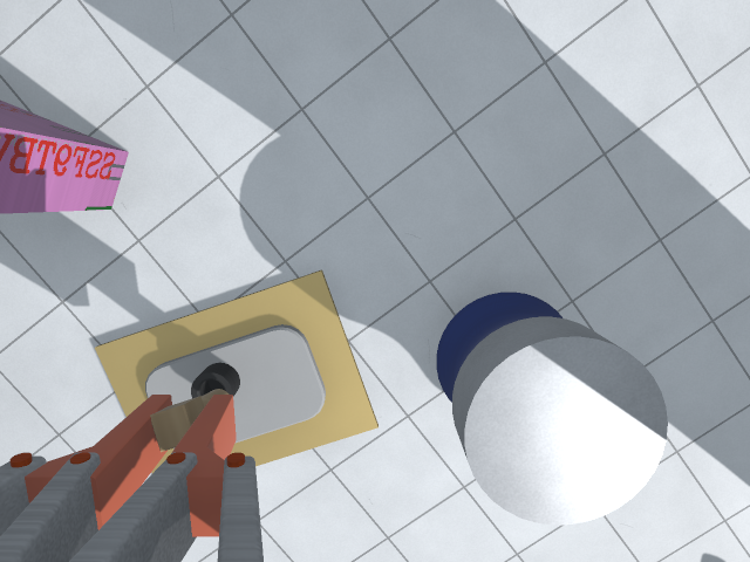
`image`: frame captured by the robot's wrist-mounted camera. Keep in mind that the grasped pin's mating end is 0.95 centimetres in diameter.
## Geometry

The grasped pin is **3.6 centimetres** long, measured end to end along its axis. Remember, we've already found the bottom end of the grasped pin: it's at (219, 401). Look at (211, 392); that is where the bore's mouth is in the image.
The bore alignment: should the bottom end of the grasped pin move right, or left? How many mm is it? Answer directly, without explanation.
4.8 mm left

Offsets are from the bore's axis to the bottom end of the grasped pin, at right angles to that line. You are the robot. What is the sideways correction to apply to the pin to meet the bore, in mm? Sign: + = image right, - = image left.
-4.8 mm

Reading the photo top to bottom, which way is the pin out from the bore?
Toward the bottom

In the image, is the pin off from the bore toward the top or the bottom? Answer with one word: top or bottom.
bottom

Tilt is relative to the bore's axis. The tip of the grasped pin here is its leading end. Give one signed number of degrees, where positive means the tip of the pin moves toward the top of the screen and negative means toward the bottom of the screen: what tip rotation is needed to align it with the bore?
10.0

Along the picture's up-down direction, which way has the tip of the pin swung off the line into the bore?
Downward
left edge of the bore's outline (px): (198, 392)
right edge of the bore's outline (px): (223, 392)
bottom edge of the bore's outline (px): (212, 403)
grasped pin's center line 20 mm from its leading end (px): (194, 415)
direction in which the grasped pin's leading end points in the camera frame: [0.09, 0.00, 1.00]
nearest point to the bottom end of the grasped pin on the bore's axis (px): (206, 398)
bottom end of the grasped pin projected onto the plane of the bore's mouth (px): (223, 395)
